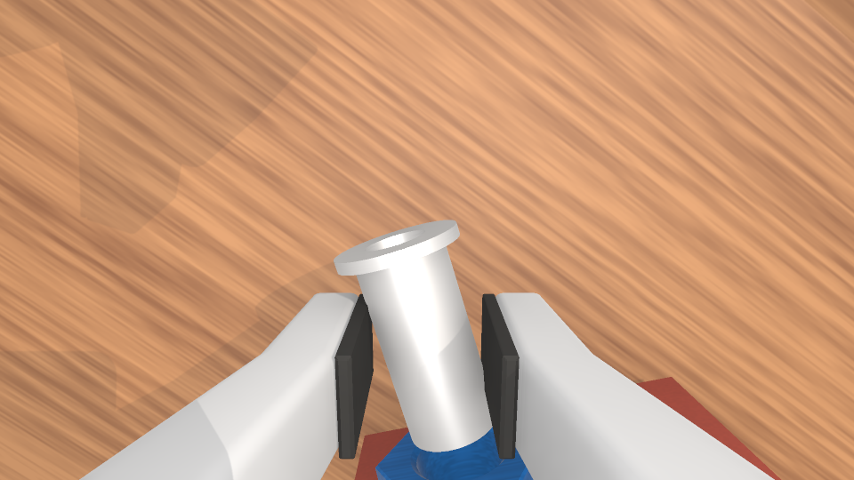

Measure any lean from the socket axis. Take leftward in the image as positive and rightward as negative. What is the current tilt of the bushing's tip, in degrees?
-5°

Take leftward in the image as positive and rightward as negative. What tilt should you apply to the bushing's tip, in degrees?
5°
